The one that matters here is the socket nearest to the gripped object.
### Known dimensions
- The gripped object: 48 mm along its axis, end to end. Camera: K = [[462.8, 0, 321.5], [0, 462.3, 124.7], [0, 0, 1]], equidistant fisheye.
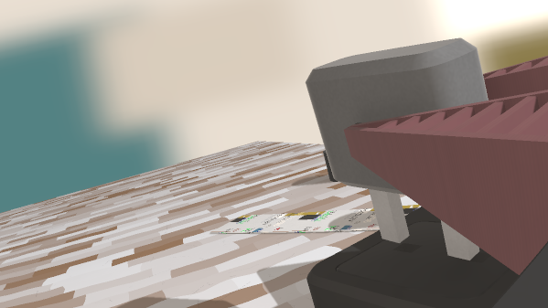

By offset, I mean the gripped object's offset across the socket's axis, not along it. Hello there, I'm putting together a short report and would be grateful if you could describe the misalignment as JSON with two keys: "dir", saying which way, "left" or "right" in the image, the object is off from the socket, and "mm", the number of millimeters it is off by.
{"dir": "left", "mm": 2.5}
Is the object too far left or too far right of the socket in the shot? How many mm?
Left, 2.5 mm
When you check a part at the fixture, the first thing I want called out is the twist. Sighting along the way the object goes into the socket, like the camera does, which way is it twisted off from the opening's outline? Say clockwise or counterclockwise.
clockwise
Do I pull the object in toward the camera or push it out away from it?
Push it out away from the camera, 2.3 mm.
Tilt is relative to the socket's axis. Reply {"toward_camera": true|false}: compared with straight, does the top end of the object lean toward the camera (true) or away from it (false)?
{"toward_camera": true}
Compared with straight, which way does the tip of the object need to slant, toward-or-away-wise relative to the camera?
Toward the camera
